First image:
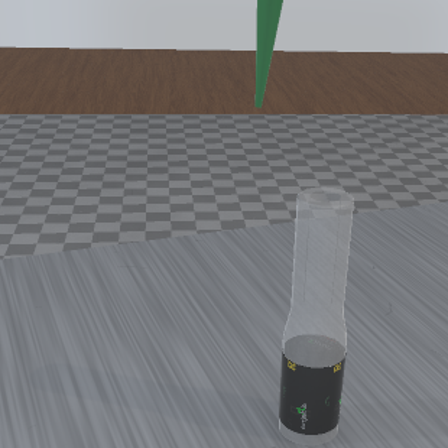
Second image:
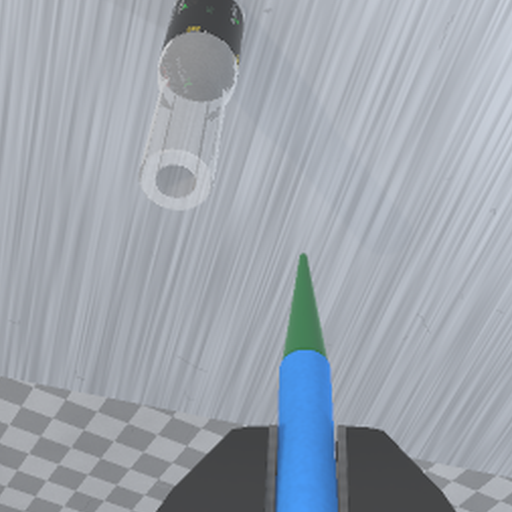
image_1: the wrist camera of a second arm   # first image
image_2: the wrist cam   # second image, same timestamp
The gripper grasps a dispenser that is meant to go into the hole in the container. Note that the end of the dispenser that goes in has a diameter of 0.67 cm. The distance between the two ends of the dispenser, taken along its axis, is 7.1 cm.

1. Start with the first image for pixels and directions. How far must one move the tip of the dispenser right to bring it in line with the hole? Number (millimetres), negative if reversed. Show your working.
Tip at (258,106), hole at (325,196)
Gap along the axis ≈ 25.8 mm
Pushed straight in, it lands at (255,221)
Its miss has a component of 68.6 px left
Scale that way ≈ 4.14 px/mm
Offset = 68.6 / 4.14 = 16.6 mm
Final answer: +16.6
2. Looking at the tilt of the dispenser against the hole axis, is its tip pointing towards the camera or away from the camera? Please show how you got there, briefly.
Tip at (258,106)
20 mm back along its center line: (269,6)
If it were straight, that would be at (260,2)
The difference has a component of 1.7 px towards the camera
At about 0.66 px/mm, that's 1.7 / 0.66 = 2.6 mm
Its rear end leans asin(2.6 / 20) = 7° that way, so its tip points away from the camera
Final answer: away
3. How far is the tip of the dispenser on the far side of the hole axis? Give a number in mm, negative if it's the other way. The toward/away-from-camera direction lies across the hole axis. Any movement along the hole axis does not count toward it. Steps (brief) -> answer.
The first image: tip at (258,106), hole at (325,196)
The second image: tip at (303,256), hole at (175,181)
Let g be the gap along the axis, d the offset away from the first image's camera, and s the offset to the right in the first image
s ≈ -16.5 mm
In the first image it looks 17.7 mm out along the axis: 0.94 g + 0.34 d + 0.02 s = 17.7
In the second image it looks 8.0 mm out along the axis: 0.59 g + 0.71 d - 0.38 s = 8.0
Solving: g = 26.2 mm, d = -19.3 mm
Final answer: -19.3
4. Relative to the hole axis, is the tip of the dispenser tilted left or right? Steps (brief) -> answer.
Tip at (258,106)
20 mm back along its center line: (269,6)
If it were straight, that would be at (260,2)
The difference has a component of 9.3 px right
At about 5.09 px/mm, that's 9.3 / 5.09 = 1.8 mm
Its rear end leans asin(1.8 / 20) = 5° that way, so its tip points left
Final answer: left
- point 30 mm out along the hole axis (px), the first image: (335,71)
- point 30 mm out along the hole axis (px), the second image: (154,285)
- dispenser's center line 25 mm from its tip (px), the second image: (304,345)
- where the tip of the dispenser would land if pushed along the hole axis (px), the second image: (304,170)
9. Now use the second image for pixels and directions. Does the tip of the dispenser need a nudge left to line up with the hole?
yes
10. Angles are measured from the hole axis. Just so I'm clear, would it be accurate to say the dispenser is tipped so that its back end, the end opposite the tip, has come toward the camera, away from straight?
Yes
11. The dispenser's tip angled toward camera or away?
away
